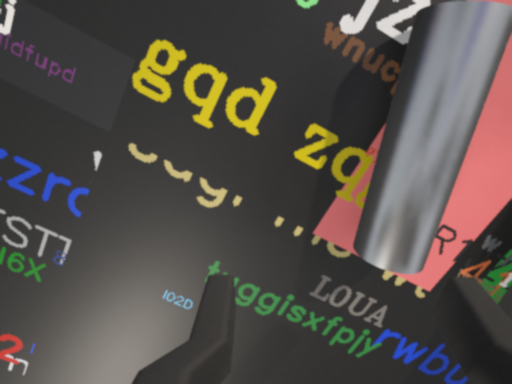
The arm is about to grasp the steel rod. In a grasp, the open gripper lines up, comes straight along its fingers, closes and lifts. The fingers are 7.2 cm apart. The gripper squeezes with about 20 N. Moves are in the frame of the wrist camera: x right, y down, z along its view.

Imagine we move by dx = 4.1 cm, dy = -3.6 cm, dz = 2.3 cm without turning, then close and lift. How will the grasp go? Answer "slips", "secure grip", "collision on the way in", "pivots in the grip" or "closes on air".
secure grip

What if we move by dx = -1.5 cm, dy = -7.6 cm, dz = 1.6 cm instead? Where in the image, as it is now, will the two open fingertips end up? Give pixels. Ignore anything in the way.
(201, 95) and (377, 95)

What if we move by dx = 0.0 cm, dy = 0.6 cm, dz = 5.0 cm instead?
(241, 273) and (378, 274)

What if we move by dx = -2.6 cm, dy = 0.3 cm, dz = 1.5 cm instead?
(173, 289) and (350, 291)

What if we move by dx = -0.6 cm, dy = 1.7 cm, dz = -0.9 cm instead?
(215, 355) and (439, 358)
